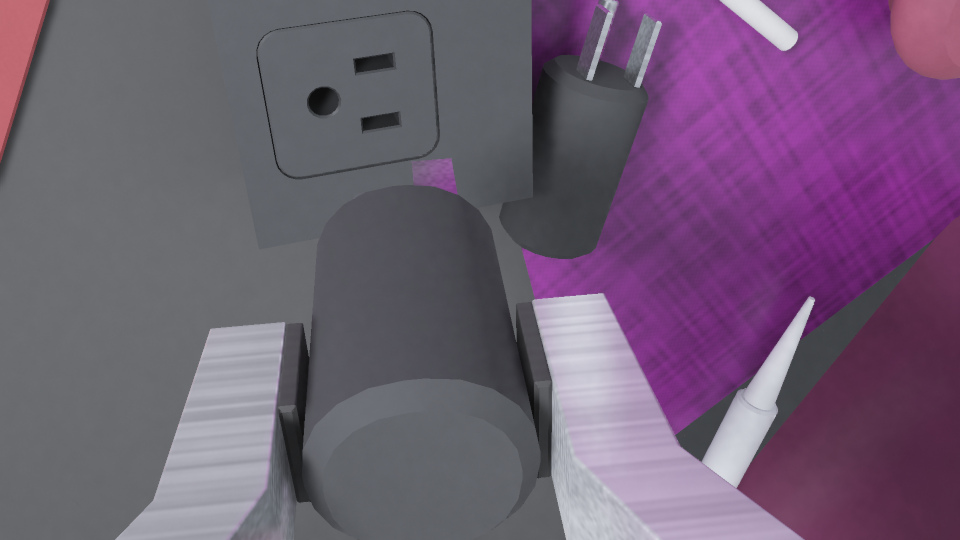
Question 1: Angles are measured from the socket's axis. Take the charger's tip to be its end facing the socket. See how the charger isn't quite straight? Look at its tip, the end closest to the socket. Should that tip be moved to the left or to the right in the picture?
Left
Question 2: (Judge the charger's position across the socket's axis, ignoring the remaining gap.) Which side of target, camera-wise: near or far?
Near.
